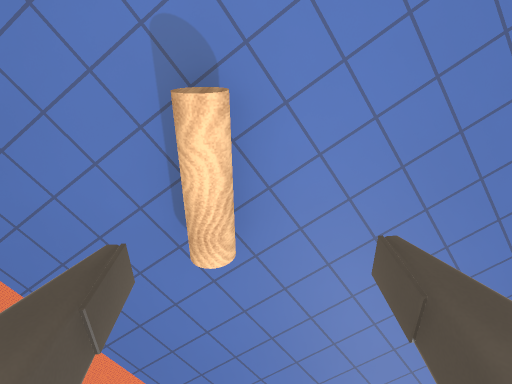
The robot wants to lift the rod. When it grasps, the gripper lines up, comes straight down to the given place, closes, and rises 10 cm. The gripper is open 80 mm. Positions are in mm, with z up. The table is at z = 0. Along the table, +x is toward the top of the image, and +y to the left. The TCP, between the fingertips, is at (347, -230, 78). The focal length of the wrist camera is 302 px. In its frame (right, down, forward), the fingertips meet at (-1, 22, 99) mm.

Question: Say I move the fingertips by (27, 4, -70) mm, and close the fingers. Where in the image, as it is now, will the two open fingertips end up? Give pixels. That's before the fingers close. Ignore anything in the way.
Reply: (163, 129) and (323, 125)

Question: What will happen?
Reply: It's held firmly, and lifts cleanly.
